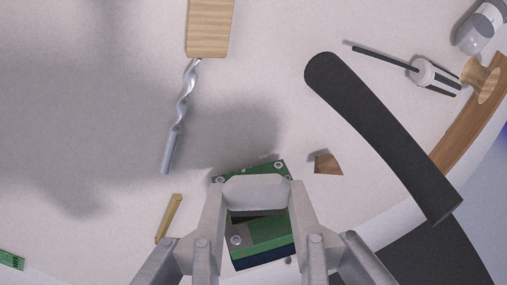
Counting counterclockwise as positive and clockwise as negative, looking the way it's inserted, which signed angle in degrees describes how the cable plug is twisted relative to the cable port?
-15°
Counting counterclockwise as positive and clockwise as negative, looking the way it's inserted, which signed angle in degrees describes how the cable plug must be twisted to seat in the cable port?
15°
